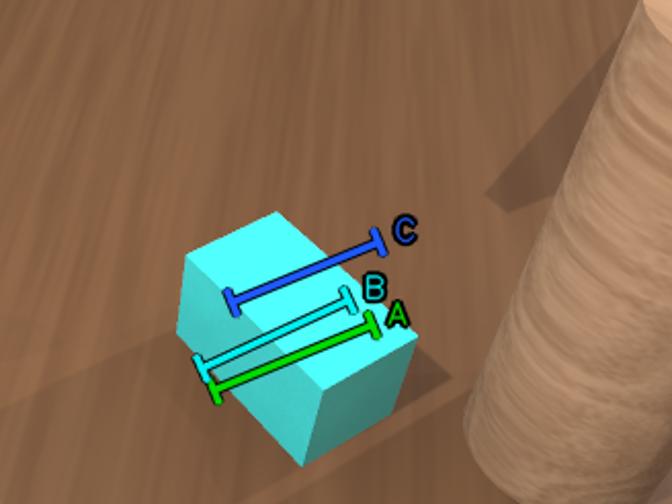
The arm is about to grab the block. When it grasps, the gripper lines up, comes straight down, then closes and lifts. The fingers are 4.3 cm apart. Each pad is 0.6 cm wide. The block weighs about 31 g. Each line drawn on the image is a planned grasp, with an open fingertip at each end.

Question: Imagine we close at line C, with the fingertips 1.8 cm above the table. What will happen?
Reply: A finger hits the block on the way in.
